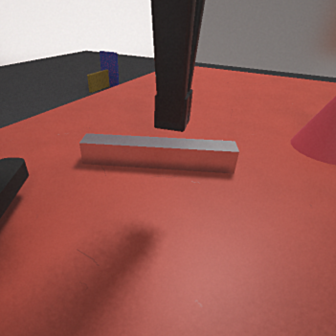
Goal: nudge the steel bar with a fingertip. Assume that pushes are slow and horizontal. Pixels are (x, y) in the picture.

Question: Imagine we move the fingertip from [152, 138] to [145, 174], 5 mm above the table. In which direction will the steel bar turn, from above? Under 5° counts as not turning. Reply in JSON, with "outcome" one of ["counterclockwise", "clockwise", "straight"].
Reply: {"outcome": "counterclockwise"}
